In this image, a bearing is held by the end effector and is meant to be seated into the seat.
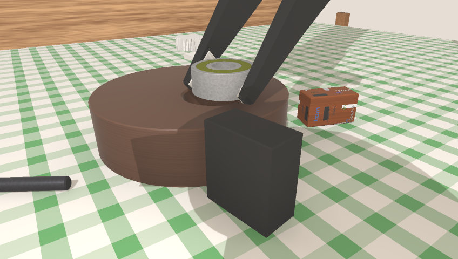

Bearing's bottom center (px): (224, 90)
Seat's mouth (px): (213, 93)
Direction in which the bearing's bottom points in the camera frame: [0.00, 0.90, 0.44]
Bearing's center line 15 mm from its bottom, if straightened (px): (223, 65)
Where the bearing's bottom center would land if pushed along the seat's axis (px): (224, 97)
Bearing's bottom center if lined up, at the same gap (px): (213, 86)
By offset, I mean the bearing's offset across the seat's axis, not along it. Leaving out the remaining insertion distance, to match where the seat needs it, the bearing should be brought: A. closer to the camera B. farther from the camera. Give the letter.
B
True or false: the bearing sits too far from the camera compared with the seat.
False
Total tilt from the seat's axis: 0°
